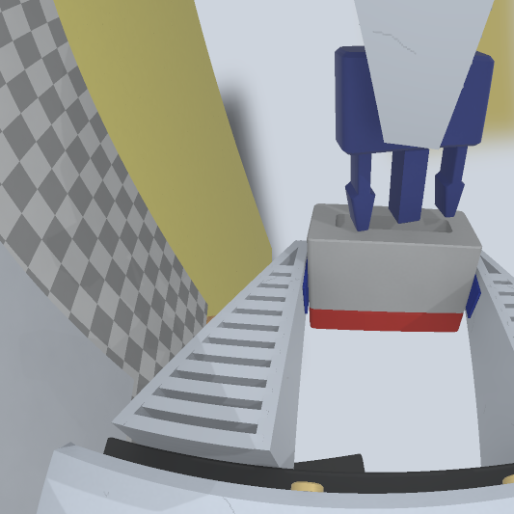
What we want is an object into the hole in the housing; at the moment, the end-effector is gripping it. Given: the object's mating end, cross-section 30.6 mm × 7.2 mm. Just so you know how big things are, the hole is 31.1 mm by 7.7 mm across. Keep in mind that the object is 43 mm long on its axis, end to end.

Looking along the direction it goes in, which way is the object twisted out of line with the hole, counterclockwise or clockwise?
It's twisted 16° counterclockwise out of line.
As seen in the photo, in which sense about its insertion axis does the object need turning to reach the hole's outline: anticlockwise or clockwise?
clockwise
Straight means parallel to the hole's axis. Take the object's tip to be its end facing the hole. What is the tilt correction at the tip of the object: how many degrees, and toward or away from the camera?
8° toward the camera
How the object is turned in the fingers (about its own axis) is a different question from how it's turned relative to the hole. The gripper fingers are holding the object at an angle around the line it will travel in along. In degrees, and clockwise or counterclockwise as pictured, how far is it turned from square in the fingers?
28 degrees, counterclockwise
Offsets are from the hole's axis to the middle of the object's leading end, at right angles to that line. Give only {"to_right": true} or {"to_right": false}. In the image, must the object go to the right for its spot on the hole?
{"to_right": false}
